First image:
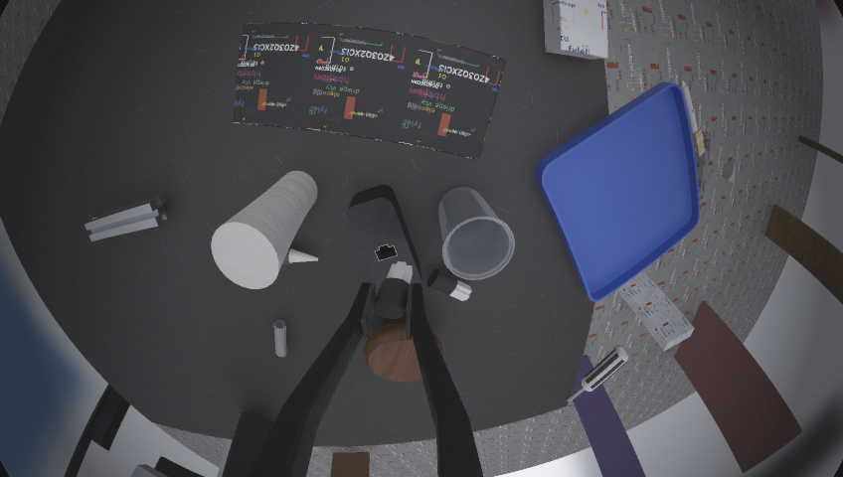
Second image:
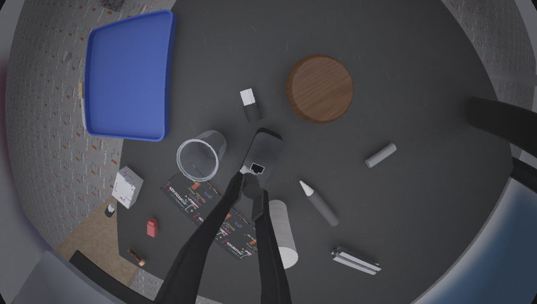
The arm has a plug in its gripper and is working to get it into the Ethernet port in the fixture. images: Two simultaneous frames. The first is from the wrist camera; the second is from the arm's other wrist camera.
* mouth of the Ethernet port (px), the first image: [386, 253]
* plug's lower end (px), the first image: [402, 268]
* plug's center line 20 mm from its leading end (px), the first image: [394, 292]
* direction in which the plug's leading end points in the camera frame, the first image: [0.17, -0.55, 0.82]
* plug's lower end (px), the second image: [246, 171]
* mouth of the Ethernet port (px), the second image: [257, 168]
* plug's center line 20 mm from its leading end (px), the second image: [250, 183]
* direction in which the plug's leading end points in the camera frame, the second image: [-0.23, -0.39, 0.89]
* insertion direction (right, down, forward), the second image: [-0.01, -0.32, 0.95]
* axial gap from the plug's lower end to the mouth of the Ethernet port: 19.5 mm
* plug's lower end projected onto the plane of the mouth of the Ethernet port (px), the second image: [248, 163]
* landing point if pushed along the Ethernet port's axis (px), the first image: [402, 251]

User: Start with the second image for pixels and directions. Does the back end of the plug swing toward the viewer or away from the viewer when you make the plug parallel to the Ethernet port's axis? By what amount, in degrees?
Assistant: 3.1° toward

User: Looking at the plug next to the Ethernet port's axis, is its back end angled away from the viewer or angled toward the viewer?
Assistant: away

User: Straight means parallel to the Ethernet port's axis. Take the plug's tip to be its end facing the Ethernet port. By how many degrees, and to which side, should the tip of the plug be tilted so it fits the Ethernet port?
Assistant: 13.5° to the right

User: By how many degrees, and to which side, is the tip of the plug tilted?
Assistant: 13.5° to the left

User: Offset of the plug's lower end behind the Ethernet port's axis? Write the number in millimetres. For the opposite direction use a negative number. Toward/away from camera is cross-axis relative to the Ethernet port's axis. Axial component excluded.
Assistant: -4.1

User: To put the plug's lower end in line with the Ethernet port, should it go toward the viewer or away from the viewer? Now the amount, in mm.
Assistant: 4.1 mm away

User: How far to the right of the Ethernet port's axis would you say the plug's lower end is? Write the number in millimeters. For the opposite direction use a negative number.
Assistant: -9.5

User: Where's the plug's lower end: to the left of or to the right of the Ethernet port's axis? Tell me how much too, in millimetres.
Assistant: 9.5 mm left

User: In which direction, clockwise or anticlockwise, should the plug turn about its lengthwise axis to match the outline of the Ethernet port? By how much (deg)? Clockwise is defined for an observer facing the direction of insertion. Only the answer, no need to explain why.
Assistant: 16.7° anticlockwise

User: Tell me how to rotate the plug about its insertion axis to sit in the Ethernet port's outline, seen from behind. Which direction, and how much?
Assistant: Counterclockwise, 16.7 degrees

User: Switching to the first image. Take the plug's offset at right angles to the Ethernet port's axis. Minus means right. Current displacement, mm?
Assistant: -10.1 mm

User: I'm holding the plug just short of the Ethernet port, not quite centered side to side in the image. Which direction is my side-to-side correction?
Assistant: Leftward.

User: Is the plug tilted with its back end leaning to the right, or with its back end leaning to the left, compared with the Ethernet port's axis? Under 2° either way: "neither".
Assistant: left

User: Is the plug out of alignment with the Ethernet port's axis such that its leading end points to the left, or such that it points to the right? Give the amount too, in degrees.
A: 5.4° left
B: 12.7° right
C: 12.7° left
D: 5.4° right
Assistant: B
